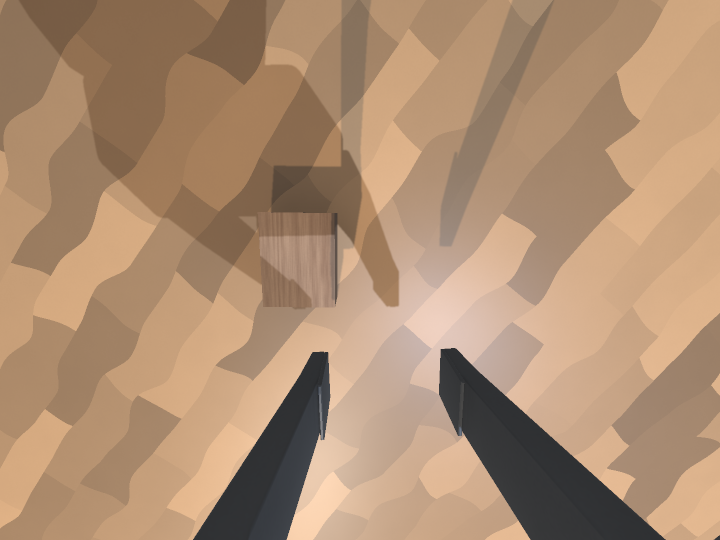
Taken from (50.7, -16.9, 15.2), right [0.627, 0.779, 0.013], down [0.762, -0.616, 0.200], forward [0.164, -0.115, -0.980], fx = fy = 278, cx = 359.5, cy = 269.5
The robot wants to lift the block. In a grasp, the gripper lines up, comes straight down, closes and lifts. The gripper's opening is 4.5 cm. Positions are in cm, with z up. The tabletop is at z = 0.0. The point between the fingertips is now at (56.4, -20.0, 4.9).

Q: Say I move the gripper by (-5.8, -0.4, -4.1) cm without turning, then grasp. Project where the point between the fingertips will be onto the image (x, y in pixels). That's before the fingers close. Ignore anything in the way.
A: (302, 254)

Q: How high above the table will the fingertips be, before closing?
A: 0.8 cm

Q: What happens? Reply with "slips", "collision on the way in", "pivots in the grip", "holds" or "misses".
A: holds
